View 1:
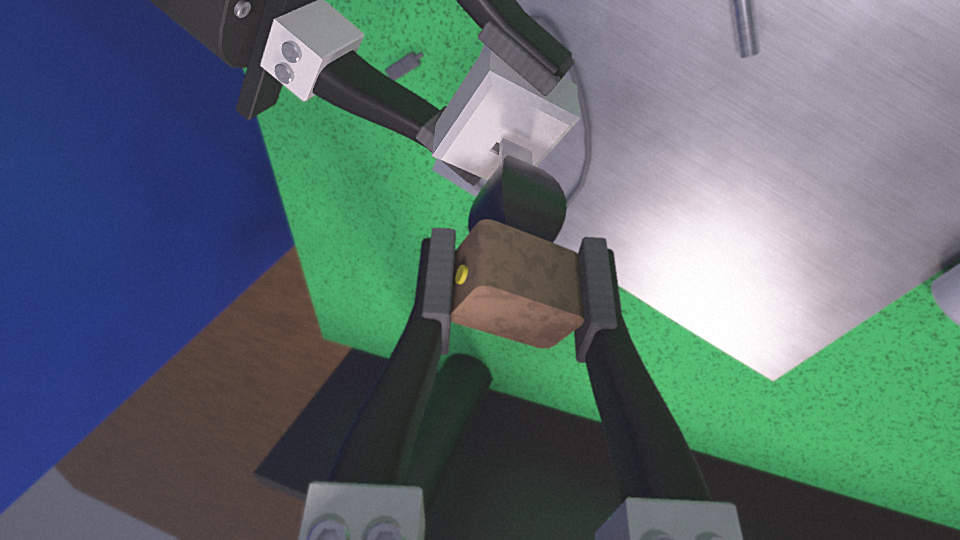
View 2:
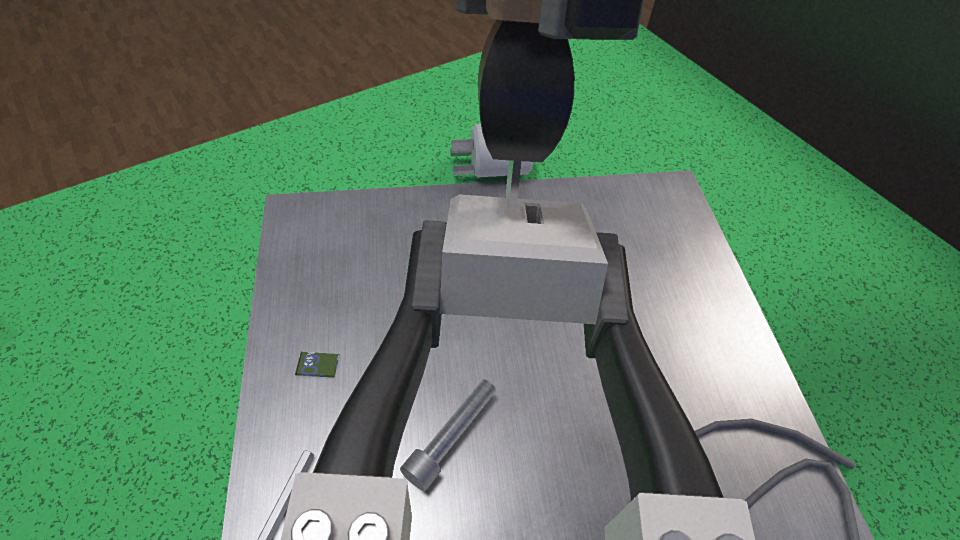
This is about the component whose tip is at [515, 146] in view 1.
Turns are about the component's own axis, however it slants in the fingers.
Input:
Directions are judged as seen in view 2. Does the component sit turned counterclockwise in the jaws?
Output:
No
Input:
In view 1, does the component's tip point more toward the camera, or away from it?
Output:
Away
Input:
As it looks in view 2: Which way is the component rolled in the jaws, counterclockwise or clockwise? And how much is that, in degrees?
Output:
25° clockwise
